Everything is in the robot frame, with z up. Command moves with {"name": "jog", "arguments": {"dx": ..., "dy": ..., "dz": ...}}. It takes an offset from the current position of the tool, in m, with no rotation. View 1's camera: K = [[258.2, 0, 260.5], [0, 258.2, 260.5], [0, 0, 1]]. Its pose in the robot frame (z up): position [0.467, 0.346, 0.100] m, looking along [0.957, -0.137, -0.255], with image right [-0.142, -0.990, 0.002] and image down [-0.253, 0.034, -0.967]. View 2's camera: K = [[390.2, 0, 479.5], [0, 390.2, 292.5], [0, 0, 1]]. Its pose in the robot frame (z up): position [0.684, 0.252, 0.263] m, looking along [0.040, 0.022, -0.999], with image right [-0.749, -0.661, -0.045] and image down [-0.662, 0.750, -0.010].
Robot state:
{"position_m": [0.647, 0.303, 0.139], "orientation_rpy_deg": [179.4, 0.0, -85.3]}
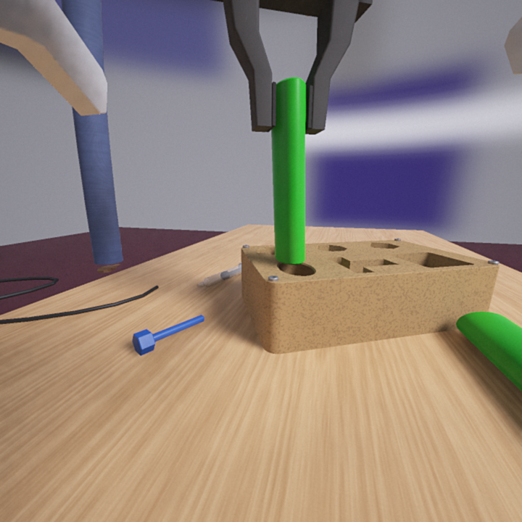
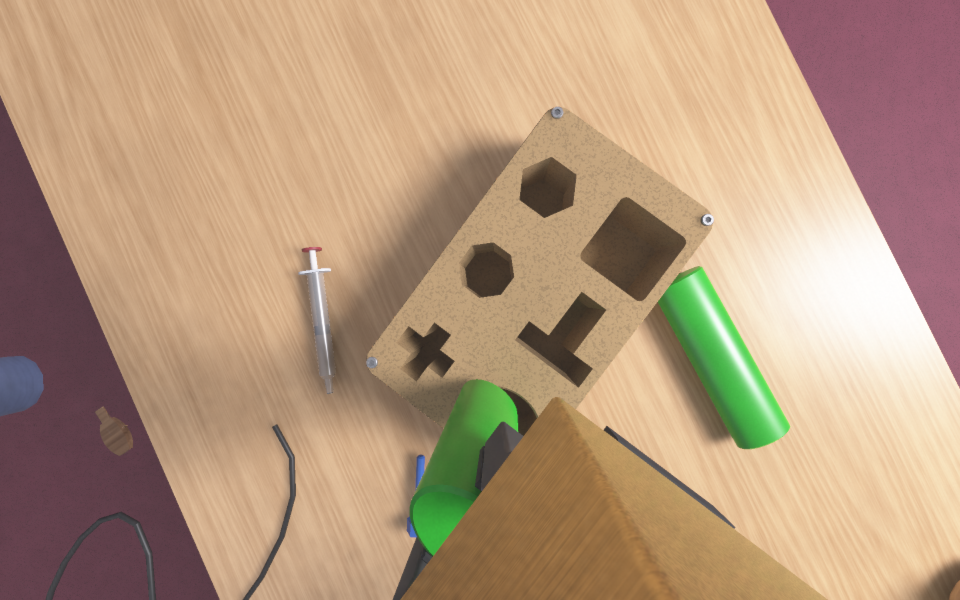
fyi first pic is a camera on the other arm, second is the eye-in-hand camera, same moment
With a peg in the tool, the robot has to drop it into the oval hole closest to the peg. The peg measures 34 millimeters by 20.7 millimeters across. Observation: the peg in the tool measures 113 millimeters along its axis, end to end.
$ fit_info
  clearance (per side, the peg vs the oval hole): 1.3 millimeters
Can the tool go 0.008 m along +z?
{"name": "jog", "arguments": {"dx": 0.000, "dy": 0.000, "dz": 0.008}}
